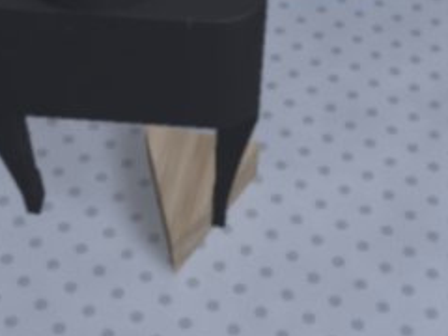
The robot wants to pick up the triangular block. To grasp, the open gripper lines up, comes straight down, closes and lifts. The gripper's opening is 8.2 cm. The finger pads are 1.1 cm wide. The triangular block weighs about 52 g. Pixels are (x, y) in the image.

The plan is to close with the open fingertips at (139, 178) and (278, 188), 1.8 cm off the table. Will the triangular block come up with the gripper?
Yes.
